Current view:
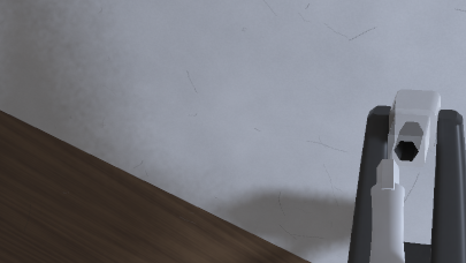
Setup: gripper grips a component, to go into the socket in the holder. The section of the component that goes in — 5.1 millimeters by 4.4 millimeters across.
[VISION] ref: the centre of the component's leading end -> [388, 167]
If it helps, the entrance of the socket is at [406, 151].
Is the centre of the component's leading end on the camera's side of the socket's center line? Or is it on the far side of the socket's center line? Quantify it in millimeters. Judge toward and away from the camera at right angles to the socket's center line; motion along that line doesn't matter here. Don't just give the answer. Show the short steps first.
Tip at [388, 167], socket at [406, 151]
Gap along the axis ≈ 4.5 mm
Pushed straight in, it lands at [390, 158]
Its miss has a component of 11.2 px away from the camera
Scale that way ≈ 3.83 px/mm
Offset = 11.2 / 3.83 = 2.9 mm
=> 2.9 mm to the far side
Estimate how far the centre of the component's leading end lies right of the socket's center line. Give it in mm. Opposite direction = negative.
-3.0
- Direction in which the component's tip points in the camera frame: [0.02, -0.58, 0.82]
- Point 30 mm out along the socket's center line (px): [387, 218]
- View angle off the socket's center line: 27°
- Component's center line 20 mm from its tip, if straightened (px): [374, 211]
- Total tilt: 8°
